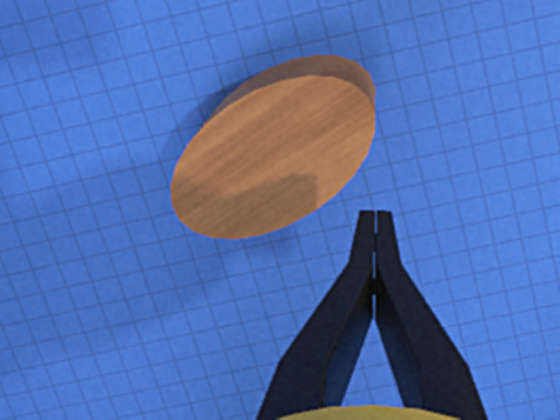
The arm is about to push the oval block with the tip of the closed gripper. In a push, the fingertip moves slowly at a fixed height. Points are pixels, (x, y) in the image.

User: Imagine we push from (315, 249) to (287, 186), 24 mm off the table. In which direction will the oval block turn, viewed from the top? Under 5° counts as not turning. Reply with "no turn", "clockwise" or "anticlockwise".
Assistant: no turn
